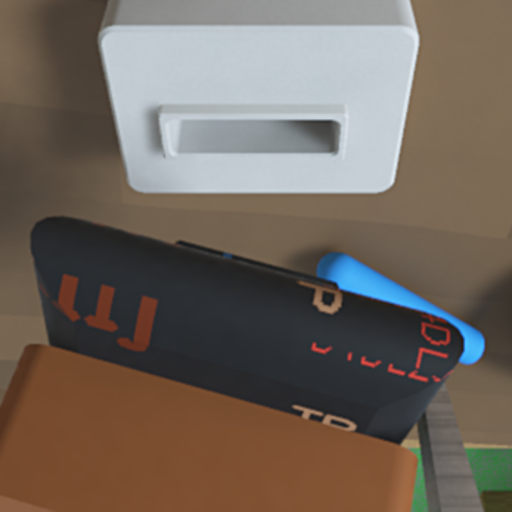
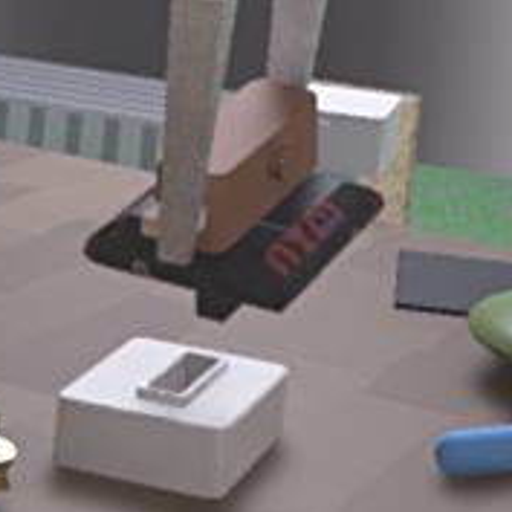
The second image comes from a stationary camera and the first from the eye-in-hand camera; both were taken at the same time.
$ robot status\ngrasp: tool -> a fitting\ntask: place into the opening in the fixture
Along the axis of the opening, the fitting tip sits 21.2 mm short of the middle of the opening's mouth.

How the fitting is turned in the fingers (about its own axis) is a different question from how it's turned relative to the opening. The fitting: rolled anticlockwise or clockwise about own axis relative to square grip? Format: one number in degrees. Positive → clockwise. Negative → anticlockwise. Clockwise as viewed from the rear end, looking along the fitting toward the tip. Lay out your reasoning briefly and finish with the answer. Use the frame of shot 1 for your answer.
Across its tip, its midline runs from (176, 251) to (334, 293)
Square in the fingers, that would run from (177, 257) to (335, 288)
So it's rolled about 7° clockwise
So: 7
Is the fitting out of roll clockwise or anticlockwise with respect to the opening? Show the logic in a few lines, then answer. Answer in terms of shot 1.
Across its tip, its midline runs from (176, 251) to (334, 293)
Matched to the opening, that would run from (177, 257) to (335, 288)
So it's rolled about 7° clockwise
So: clockwise
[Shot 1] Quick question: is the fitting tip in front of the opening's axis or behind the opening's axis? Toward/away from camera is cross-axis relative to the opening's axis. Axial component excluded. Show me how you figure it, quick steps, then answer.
Shot 1: tip at (255, 272), opening at (253, 139)
Shot 2: tip at (235, 294), opening at (184, 371)
Let g be the gap along the axis, d the offset away from shot 1's camera, and s the offset to the right in shot 1
s ≈ 0.8 mm
In shot 1 it looks 23.0 mm out along the axis: 0.72 g + 0.69 d = 23.0
In shot 2 it looks 19.2 mm out along the axis: 0.95 g - 0.1 d + 0.29 s = 19.2
Solving: g = 21.2 mm, d = 11.3 mm
So: behind
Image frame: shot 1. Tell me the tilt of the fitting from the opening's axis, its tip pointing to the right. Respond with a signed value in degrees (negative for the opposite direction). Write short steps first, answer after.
Tip at (255, 272)
30 mm back along its center line: (205, 449)
If it were straight, that would be at (251, 454)
The difference has a component of 46.1 px to the left
At about 7.02 px/mm, that's 46.1 / 7.02 = 6.6 mm
Its rear end leans asin(6.6 / 30) = 13° that way, so its tip points to the right
So: 13
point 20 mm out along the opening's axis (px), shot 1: (251, 227)
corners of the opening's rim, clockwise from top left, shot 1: (167, 121), (338, 121), (335, 155), (172, 155)
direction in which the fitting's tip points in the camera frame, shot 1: [0.22, -0.66, 0.72]
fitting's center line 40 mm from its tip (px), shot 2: (240, 142)
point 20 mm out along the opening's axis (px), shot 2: (191, 291)
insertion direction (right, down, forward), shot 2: [-0.09, 0.99, 0.06]
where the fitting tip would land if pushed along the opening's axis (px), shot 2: (227, 380)
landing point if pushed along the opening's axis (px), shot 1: (256, 178)
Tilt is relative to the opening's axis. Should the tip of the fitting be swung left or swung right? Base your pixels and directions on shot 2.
It should be swung left.
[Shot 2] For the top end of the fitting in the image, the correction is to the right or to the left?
right
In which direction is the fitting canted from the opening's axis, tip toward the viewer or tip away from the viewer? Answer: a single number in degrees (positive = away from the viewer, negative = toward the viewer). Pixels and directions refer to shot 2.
12
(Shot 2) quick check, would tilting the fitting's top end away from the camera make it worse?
no
